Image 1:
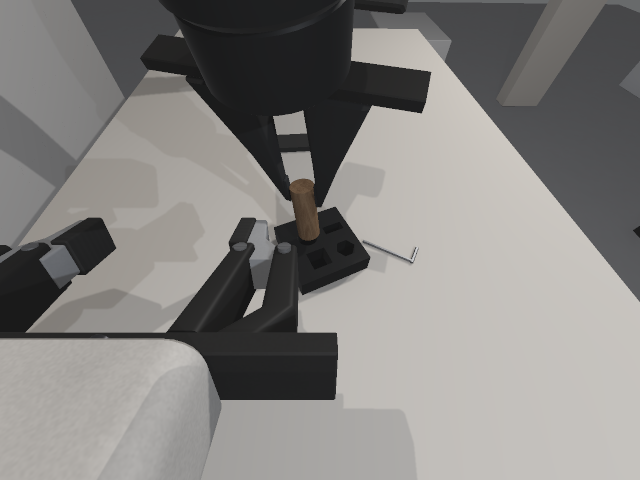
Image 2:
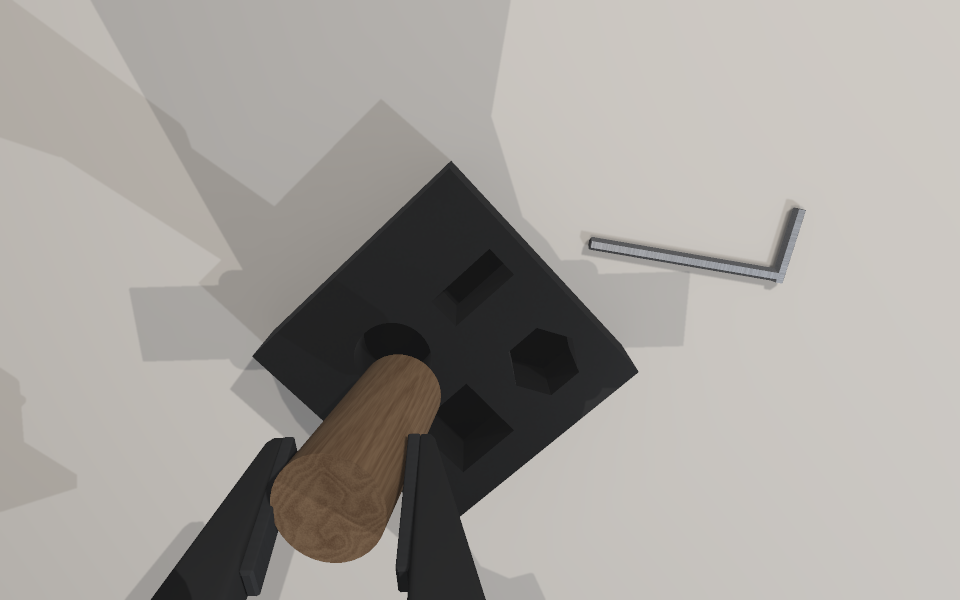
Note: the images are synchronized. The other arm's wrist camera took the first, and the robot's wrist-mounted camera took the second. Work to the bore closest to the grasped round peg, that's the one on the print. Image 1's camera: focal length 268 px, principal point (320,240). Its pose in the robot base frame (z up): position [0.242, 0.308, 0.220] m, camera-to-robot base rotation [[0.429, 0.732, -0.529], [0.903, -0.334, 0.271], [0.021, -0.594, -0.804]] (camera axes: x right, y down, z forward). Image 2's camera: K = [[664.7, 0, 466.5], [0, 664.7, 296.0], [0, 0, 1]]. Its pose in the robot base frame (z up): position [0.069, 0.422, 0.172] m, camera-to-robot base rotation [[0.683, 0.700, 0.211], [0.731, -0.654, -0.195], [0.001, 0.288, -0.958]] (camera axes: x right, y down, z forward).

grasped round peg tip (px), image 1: (309,232)
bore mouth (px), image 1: (307,237)
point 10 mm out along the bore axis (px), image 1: (307,230)
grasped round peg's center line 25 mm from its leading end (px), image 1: (305,211)
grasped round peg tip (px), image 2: (400,393)
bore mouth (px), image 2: (392,359)
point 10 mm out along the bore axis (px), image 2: (388,375)
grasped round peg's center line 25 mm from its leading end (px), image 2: (371,439)
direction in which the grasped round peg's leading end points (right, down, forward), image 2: [0.13, -0.21, 0.97]
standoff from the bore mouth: 0.0121 m
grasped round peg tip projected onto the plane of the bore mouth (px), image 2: (405,372)
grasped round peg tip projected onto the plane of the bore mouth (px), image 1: (309,240)
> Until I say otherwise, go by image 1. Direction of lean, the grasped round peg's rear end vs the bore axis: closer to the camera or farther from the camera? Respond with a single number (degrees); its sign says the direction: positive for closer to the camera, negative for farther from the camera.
-6
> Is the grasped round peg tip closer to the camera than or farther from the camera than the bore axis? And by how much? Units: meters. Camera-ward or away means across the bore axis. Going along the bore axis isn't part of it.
0.0043 m closer
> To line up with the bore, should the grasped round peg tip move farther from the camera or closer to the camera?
farther
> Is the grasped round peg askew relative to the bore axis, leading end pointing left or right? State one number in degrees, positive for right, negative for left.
5
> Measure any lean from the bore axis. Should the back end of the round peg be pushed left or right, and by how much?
Right, 5°
